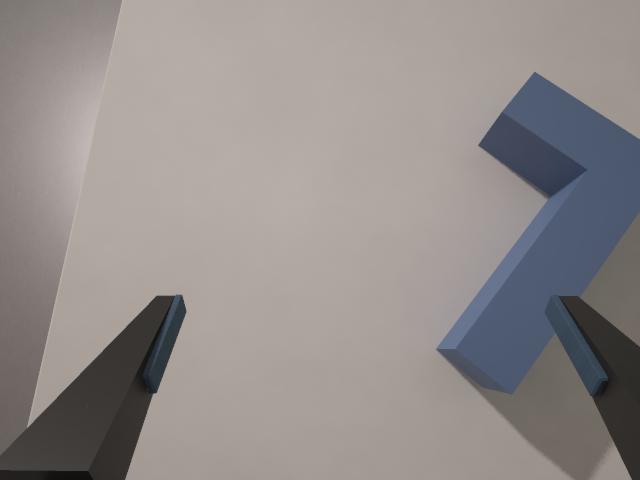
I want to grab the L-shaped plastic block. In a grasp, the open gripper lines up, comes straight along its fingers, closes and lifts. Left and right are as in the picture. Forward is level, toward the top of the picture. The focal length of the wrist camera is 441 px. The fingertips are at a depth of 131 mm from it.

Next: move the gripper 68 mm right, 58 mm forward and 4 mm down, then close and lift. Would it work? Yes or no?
No

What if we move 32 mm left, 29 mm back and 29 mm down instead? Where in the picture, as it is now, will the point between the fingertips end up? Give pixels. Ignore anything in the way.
(266, 396)

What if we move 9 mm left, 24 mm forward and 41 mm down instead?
(331, 252)

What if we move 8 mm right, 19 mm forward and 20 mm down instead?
(381, 255)

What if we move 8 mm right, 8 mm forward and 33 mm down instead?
(378, 291)

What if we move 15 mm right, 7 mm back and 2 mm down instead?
(415, 328)

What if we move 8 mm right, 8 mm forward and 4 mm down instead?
(386, 277)

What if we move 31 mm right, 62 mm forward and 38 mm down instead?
(429, 160)

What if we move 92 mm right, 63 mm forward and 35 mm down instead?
(583, 153)
